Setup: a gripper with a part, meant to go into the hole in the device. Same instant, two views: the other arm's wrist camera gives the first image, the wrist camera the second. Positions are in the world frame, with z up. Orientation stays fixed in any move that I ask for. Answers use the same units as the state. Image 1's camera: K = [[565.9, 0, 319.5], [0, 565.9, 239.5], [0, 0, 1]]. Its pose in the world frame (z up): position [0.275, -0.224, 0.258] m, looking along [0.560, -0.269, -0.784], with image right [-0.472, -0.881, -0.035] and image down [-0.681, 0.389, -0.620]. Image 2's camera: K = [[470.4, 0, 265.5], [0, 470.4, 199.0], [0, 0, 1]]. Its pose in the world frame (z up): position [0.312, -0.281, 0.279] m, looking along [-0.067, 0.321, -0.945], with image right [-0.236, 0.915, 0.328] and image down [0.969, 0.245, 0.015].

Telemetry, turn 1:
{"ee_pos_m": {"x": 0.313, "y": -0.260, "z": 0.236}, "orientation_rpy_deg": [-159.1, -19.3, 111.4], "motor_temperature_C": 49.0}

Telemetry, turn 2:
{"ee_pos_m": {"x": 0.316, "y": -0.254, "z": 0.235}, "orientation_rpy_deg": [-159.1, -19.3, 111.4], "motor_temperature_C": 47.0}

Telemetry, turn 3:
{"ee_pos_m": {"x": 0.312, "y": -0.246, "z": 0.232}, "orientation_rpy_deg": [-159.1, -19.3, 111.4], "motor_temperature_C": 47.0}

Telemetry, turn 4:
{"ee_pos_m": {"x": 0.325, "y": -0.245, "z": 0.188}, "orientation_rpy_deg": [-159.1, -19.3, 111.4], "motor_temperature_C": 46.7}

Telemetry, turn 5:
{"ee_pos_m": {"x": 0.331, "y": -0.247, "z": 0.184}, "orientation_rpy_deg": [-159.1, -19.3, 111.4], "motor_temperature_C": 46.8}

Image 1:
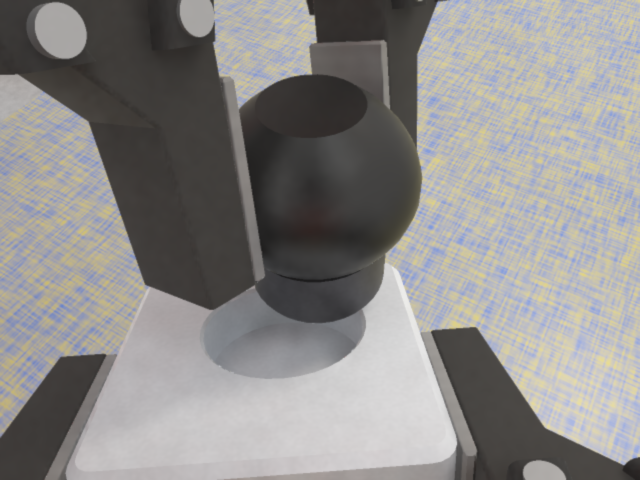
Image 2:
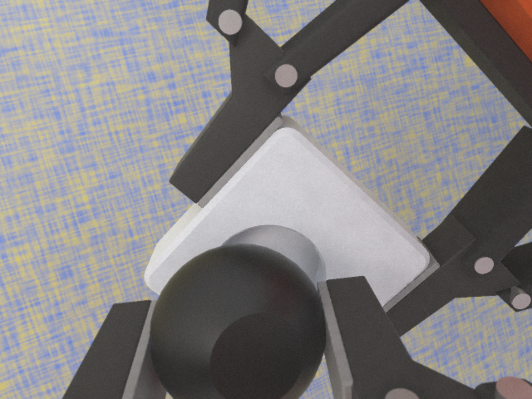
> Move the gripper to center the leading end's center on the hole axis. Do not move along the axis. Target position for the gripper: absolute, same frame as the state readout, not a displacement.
{"x": 0.326, "y": -0.237, "z": 0.188}
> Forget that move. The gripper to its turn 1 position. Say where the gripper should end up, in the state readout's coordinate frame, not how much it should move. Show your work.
Now at {"x": 0.331, "y": -0.247, "z": 0.184}
Move by {"x": -0.018, "y": -0.013, "z": 0.052}
x: 0.331 - 0.018 = 0.313
y: -0.247 - 0.013 = -0.260
z: 0.184 + 0.052 = 0.236
Answer: {"x": 0.313, "y": -0.260, "z": 0.236}
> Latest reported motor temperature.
46.8 C
